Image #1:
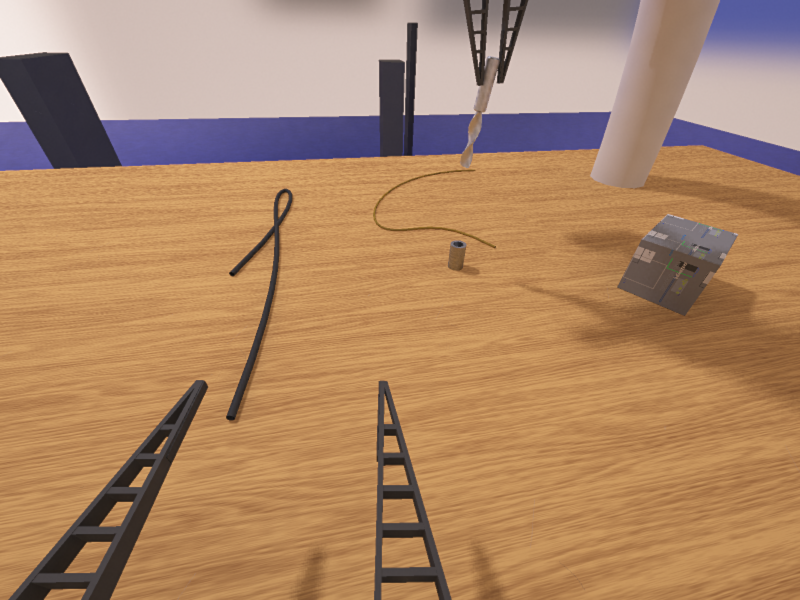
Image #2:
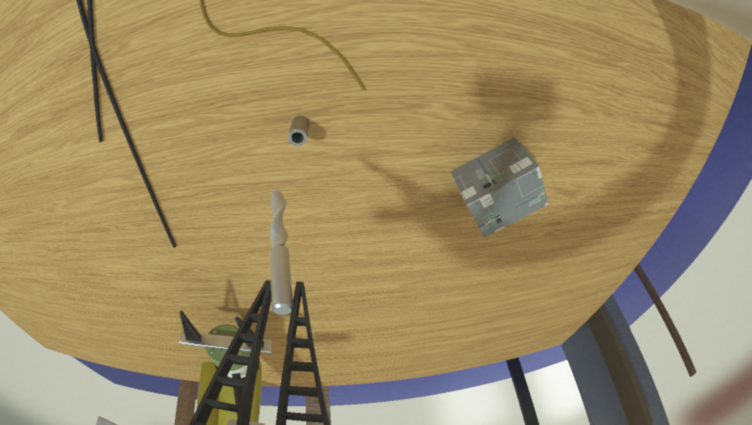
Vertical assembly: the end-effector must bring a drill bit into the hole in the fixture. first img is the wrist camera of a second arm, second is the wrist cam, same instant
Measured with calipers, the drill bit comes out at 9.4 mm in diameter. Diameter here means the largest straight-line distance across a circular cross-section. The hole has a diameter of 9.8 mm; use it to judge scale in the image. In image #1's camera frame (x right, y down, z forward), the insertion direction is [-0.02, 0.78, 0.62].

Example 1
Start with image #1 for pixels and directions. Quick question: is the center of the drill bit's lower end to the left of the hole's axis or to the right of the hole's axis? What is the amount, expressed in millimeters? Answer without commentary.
Left, 4 mm

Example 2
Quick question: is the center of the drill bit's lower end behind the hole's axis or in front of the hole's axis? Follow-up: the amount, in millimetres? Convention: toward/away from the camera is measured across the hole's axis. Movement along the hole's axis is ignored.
Behind, 1 mm

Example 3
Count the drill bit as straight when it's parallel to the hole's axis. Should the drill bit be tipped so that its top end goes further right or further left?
left

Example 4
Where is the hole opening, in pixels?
[458, 244]

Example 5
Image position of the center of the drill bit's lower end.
[464, 165]

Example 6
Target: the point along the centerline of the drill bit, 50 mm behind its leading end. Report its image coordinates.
[483, 96]

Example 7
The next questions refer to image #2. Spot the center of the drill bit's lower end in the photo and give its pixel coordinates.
[278, 194]

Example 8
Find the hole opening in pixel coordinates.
[297, 137]

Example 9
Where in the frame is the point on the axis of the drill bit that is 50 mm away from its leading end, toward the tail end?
[280, 266]

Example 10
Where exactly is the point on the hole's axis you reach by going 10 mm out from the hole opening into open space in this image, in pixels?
[296, 144]

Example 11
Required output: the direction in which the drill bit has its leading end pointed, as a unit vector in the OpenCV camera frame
[-0.23, -0.70, 0.67]

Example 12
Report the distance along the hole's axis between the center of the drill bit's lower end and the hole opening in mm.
71 mm

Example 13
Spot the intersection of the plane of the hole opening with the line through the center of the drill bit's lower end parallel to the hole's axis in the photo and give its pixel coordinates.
[292, 135]

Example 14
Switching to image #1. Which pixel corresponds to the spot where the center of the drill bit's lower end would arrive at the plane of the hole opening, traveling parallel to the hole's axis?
[454, 243]
